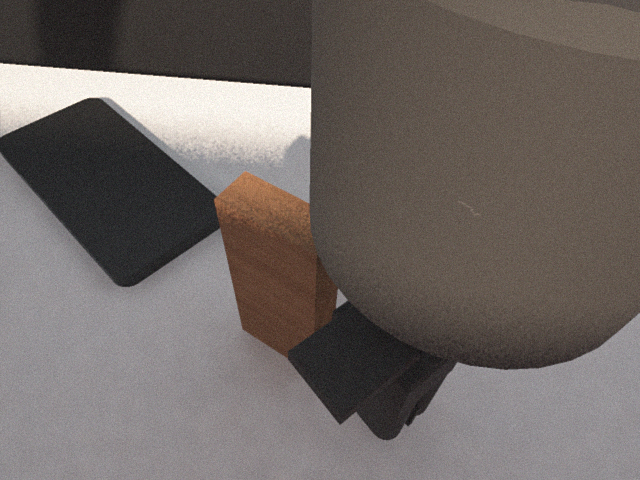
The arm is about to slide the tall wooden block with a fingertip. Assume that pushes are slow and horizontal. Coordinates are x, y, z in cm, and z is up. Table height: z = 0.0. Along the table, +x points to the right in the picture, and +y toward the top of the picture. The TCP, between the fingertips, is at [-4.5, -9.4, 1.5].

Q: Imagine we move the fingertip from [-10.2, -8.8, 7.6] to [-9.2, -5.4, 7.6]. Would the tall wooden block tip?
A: Yes.
